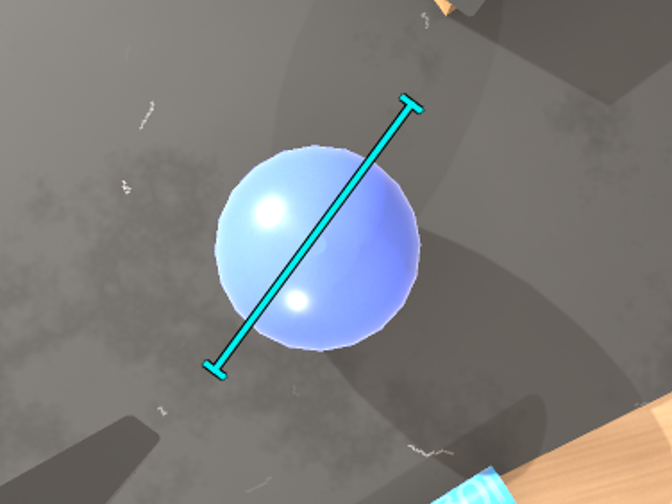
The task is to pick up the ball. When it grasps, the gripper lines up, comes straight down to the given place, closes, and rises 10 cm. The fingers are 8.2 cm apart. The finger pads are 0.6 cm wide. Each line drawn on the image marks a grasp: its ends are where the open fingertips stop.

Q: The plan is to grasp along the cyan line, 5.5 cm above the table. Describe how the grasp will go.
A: It slips out as the fingers close.
